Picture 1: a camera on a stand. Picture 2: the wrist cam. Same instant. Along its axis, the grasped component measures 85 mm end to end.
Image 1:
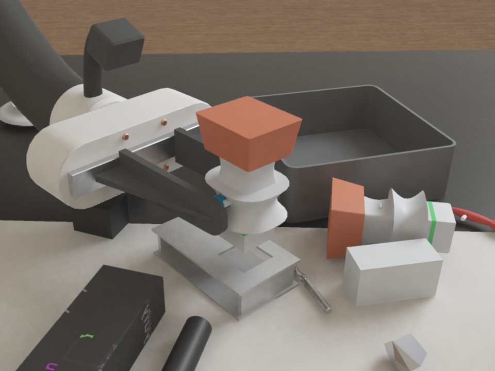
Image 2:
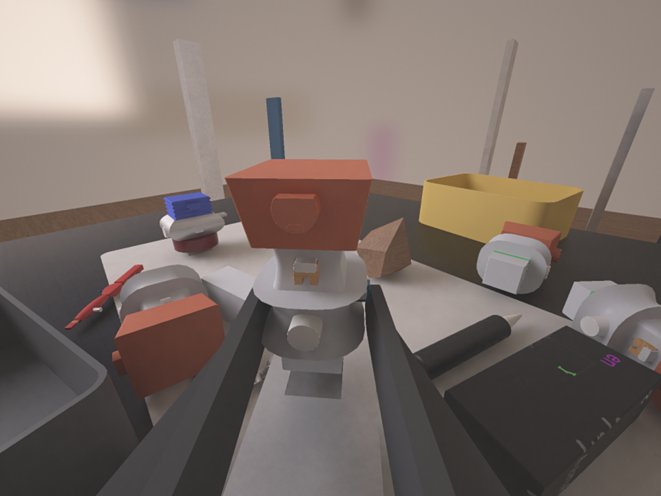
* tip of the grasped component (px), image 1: (245, 237)
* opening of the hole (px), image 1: (245, 255)
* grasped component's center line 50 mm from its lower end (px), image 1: (247, 169)
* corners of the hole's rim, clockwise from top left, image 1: (217, 254), (246, 239), (273, 256), (243, 272)
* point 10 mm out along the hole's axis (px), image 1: (245, 243)
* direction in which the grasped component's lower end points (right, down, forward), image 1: [-0.02, 0.87, 0.50]
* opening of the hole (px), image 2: (316, 373)
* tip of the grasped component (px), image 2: (315, 351)
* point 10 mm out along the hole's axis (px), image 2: (315, 358)
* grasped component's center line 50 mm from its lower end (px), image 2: (312, 256)
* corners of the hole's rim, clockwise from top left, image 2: (295, 352), (343, 355), (341, 399), (284, 394)
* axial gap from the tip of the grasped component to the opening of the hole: 14.7 mm
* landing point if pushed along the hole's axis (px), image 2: (316, 373)
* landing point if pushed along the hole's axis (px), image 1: (245, 255)

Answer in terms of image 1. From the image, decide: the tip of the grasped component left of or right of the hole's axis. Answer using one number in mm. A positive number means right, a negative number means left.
-0.1

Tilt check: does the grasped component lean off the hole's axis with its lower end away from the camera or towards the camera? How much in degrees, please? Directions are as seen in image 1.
0°

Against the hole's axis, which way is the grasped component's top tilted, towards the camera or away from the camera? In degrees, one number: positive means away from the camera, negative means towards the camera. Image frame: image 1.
0

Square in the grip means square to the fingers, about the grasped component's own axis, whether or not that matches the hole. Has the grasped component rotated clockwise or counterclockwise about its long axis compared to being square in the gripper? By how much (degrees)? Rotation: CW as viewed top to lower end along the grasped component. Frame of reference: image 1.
clockwise, 5°
